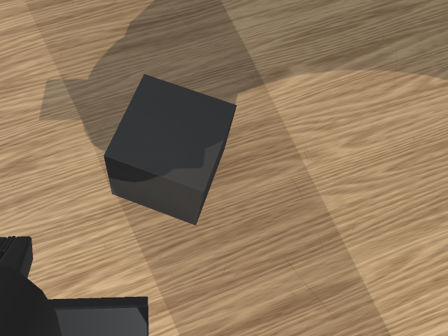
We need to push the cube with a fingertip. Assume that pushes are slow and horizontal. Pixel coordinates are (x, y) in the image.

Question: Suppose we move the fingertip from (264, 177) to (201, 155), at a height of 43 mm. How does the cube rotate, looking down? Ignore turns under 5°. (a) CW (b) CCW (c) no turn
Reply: c
